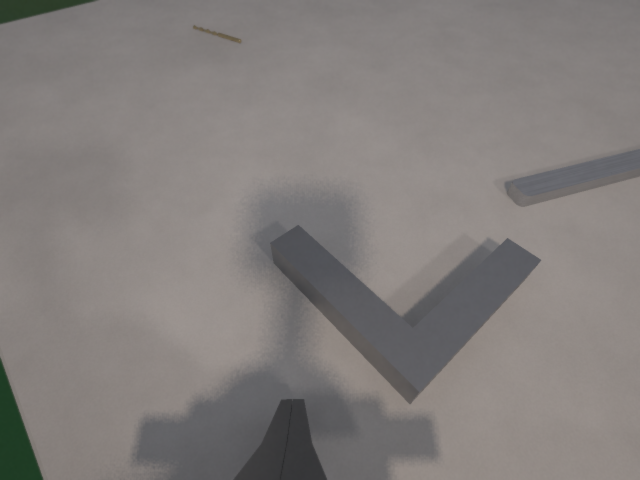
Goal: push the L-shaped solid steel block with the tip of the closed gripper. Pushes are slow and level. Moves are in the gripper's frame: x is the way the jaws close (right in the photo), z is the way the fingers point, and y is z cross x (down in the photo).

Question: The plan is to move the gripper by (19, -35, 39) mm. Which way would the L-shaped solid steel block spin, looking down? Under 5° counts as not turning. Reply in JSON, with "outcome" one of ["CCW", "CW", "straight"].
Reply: {"outcome": "CW"}

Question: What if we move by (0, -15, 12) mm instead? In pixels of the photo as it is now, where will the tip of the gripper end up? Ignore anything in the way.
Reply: (294, 354)
